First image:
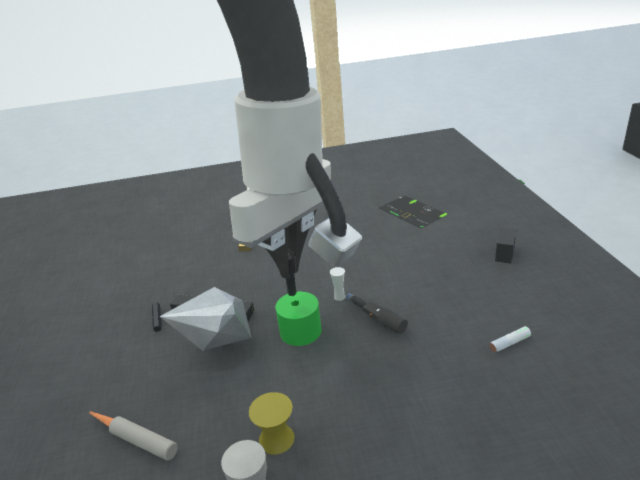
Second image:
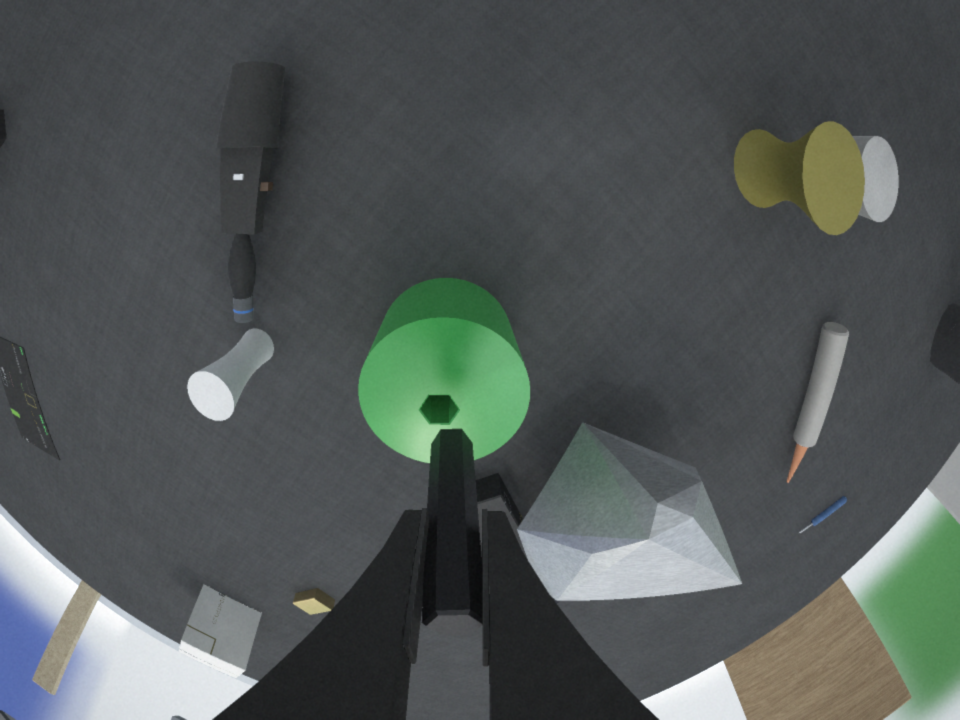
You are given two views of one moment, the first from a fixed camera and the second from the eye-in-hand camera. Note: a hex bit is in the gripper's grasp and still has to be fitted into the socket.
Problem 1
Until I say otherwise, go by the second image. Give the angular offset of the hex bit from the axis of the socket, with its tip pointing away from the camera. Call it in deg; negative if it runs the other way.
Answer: 1
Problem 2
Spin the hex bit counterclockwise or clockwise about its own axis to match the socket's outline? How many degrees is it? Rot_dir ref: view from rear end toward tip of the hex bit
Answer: clockwise, 2°
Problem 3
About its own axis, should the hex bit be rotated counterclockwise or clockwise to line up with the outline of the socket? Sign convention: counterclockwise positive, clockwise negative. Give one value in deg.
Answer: -2
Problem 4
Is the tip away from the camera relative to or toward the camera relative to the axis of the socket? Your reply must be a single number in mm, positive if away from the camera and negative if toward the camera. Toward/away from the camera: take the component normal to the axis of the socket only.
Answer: -1
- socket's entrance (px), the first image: (295,303)
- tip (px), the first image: (292,294)
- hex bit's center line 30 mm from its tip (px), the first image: (289,270)
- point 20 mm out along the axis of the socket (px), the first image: (293,287)
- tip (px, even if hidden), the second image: (451,441)
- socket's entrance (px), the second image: (439,409)
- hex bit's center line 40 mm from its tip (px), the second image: (453,594)
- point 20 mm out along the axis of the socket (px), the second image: (437,460)
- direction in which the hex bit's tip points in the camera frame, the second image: [-0.06, -0.43, 0.90]
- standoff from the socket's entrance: 14 mm
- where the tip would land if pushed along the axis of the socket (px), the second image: (451,408)
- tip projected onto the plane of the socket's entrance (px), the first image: (293,304)
